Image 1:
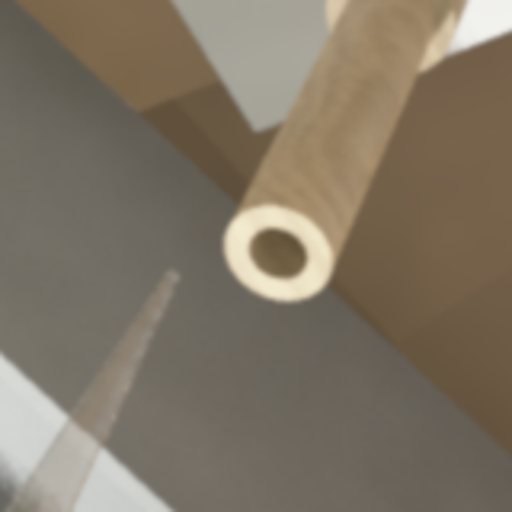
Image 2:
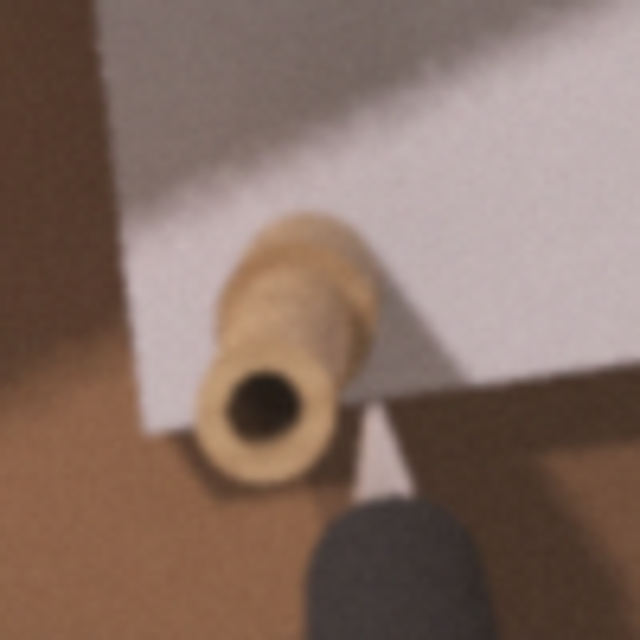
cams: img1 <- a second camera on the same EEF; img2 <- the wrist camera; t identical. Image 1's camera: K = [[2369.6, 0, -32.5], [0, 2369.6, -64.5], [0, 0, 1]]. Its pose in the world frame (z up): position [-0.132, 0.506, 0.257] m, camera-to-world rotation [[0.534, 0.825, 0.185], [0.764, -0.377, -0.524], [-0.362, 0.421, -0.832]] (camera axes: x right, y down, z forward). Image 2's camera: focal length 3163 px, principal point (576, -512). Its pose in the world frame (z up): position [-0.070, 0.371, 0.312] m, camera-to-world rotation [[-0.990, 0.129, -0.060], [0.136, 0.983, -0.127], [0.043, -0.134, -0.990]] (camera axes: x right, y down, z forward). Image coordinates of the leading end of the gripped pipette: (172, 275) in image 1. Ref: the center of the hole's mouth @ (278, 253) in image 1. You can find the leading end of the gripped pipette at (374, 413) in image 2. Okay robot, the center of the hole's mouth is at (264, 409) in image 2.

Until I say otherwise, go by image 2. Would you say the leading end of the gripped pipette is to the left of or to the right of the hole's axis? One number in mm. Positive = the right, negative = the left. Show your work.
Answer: Tip at (374, 413), hole at (264, 409)
Gap along the axis ≈ 15.4 mm
Pushed straight in, it lands at (378, 379)
Its miss has a component of 114.4 px to the right
Scale that way ≈ 14.14 px/mm
Offset = 114.4 / 14.14 = 8.1 mm
Answer: 8.1
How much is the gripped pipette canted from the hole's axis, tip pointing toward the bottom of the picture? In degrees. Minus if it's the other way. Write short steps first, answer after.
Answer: Tip at (374, 413)
50 mm back along its center line: (395, 599)
If it were straight, that would be at (354, 567)
The difference has a component of 33.0 px toward the bottom of the picture
At about 20.52 px/mm, that's 33.0 / 20.52 = 1.6 mm
Its rear end leans asin(1.6 / 50) = 2° that way, so its tip points toward the top of the picture
Answer: -2
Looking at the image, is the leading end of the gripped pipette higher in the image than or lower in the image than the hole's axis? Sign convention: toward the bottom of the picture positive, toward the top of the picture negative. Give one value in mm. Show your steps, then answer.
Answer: Tip at (374, 413), hole at (264, 409)
Gap along the axis ≈ 15.4 mm
Pushed straight in, it lands at (378, 379)
Its miss has a component of 29.8 px toward the top of the picture
Scale that way ≈ 14.51 px/mm
Offset = 29.8 / 14.51 = 2.1 mm
Answer: -2.1
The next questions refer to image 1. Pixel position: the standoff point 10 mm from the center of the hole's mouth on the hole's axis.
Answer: (248, 315)
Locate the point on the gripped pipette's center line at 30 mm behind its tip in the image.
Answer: (59, 478)
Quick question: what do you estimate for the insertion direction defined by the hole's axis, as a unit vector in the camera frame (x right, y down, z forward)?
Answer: [0.36, -0.42, 0.83]
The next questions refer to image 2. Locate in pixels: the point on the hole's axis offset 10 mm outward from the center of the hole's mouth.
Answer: (256, 432)
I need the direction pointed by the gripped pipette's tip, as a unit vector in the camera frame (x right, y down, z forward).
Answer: [-0.08, 0.10, 0.99]
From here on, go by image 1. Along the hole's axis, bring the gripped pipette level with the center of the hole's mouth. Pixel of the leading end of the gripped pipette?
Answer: (222, 183)
